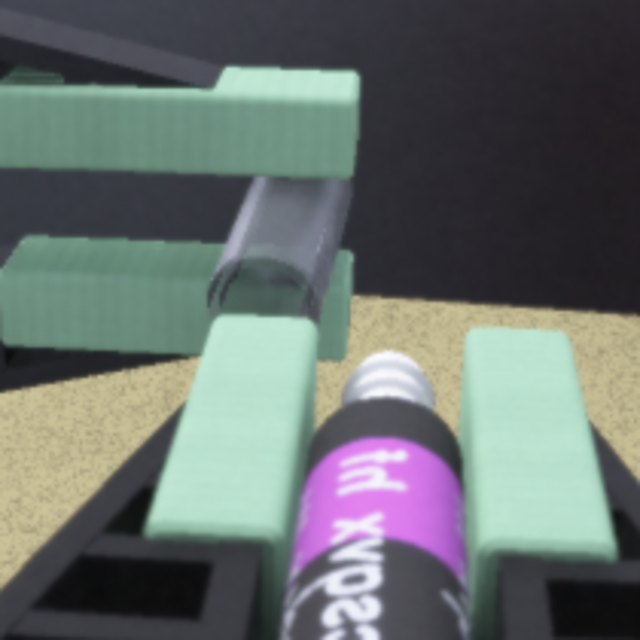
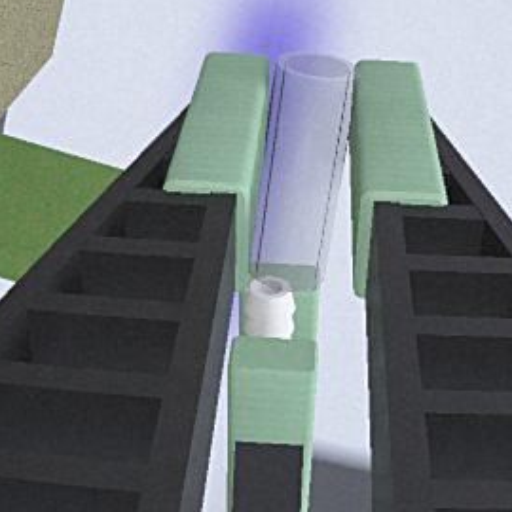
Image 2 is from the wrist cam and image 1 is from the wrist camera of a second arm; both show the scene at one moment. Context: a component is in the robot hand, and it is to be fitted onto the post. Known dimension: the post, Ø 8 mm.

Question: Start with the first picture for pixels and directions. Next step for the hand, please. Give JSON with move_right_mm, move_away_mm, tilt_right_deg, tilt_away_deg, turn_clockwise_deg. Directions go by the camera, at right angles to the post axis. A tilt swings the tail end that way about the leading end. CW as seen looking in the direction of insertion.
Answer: {"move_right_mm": 12.2, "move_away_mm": 1.3, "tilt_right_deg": -2, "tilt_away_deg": 6, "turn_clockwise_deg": 0}
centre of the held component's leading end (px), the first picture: (263,307)
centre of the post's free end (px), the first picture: (388,385)
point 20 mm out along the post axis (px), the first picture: (392,305)
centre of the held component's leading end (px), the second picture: (286,272)
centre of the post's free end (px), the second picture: (270,287)
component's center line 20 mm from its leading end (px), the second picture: (306,140)
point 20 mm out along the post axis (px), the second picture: (274,173)
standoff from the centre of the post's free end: 11 mm
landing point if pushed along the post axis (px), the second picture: (283,334)
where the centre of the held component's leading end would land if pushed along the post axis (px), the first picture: (251,351)
